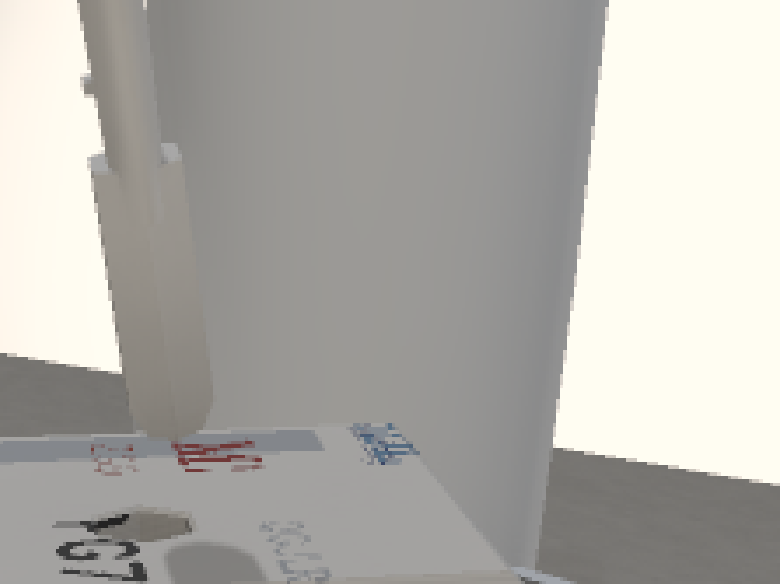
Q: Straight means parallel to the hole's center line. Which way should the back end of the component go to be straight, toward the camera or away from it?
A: Away from the camera, by 11°.

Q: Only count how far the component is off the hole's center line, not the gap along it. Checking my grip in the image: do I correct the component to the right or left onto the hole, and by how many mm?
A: Left, 1.9 mm

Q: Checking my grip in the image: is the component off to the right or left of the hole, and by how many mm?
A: Right, 1.9 mm

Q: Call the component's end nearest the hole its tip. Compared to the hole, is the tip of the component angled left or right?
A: Right.

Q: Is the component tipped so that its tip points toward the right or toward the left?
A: Its tip points toward the right.
